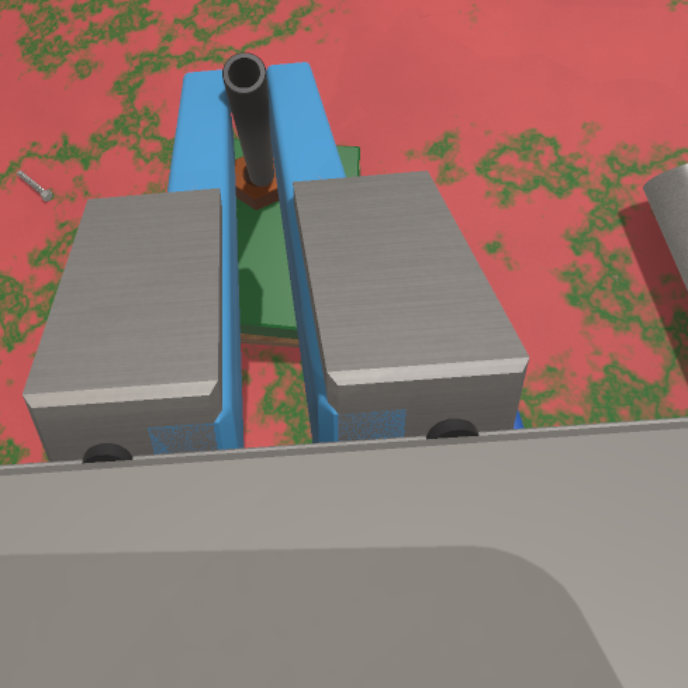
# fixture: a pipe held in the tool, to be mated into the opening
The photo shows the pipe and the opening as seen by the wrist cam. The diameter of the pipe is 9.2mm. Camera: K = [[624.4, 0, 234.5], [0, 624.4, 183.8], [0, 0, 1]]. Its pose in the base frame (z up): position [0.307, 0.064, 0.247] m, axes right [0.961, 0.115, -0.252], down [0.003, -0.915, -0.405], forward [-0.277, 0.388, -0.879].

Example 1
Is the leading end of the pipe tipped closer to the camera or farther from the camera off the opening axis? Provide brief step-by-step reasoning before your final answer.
If it were straight, the pipe would be seen about 25° from end-on
It's seen about 12° from end-on
Its back end leans 25 - 12 = 13° closer to the camera, so its leading end points farther from the camera
Answer: farther
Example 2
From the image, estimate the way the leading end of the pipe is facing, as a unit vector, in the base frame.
[-0.20, 0.21, -0.96]
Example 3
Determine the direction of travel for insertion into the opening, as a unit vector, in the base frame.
[-0.17, 0.00, -0.99]
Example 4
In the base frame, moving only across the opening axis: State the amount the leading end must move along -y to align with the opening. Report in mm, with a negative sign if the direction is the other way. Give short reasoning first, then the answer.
Move right ≈ -1.6 mm, along [0.96, 0.20, -0.17]
Move farther from the camera ≈ 1.9 mm, along [-0.20, 0.98, 0.03]
y: -1.6 × 0.2 + 1.9 × 0.98 = 1.5 mm
Answer: -1.5
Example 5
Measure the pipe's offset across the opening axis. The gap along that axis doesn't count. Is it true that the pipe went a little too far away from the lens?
No
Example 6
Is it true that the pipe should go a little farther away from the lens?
Yes
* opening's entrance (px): x=257, y=173
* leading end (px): x=261, y=174
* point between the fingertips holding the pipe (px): x=249, y=105
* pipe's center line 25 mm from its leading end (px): x=258, y=158
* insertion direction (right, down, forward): [0.08, 0.40, 0.91]
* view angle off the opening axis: 25°
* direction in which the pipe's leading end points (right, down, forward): [0.08, 0.19, 0.98]
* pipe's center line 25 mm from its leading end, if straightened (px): x=258, y=142
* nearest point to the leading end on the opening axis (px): x=256, y=170
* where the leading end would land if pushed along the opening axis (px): x=262, y=177
